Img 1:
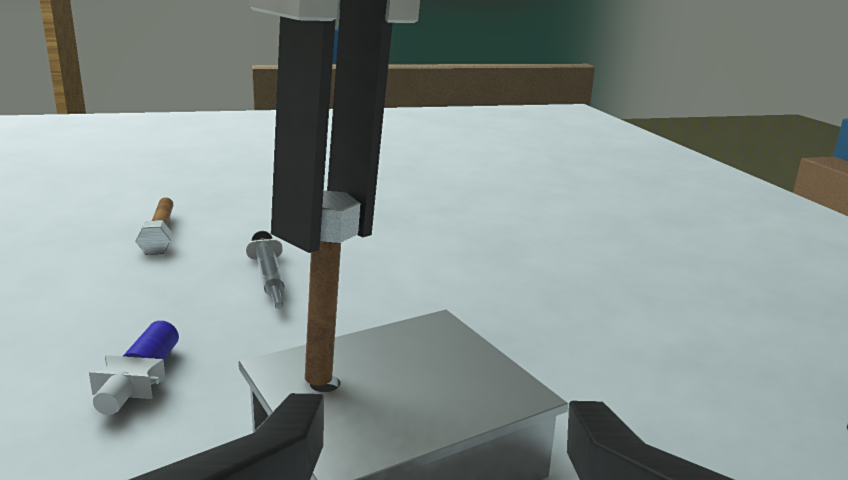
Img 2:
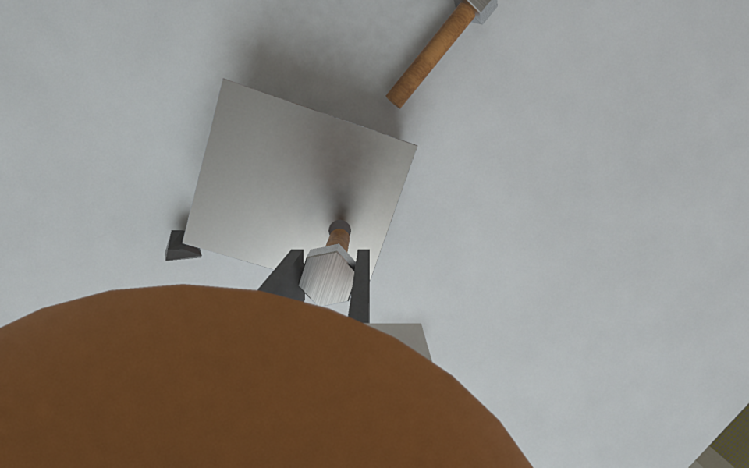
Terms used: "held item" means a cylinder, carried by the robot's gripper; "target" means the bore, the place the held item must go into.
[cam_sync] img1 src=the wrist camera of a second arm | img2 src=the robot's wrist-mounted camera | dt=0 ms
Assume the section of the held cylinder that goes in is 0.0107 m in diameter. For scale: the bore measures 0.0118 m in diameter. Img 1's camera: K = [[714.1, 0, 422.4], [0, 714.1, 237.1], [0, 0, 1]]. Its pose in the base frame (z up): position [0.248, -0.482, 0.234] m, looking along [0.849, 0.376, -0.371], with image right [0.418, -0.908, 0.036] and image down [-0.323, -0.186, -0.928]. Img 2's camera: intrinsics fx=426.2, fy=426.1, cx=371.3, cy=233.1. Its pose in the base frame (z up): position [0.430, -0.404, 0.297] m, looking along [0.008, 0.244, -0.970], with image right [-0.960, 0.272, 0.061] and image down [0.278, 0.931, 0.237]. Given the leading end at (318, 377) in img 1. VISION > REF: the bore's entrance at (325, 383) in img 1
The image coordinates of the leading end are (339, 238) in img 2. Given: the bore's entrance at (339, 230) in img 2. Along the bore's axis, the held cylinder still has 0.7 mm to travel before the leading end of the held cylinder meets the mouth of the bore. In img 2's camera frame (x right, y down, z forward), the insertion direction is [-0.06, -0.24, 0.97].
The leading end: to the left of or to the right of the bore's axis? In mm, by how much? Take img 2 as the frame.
0.2 mm left
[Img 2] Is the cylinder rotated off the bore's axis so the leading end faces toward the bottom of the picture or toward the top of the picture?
down
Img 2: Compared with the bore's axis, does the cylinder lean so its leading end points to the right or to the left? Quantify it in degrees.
3 degrees right
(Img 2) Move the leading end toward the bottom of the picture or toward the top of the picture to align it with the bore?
up
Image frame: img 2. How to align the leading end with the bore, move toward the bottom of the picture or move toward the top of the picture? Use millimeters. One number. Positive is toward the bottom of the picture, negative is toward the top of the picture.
-4.1
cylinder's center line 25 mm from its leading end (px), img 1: (321, 320)
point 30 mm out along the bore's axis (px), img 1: (324, 314)
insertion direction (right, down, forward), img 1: [-0.04, 0.93, 0.37]
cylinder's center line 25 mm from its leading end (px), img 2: (336, 249)
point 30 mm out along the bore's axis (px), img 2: (339, 245)
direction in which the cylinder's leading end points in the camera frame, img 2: [-0.02, -0.19, 0.98]
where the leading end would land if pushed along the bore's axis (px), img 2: (339, 238)
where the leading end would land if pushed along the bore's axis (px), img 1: (318, 379)
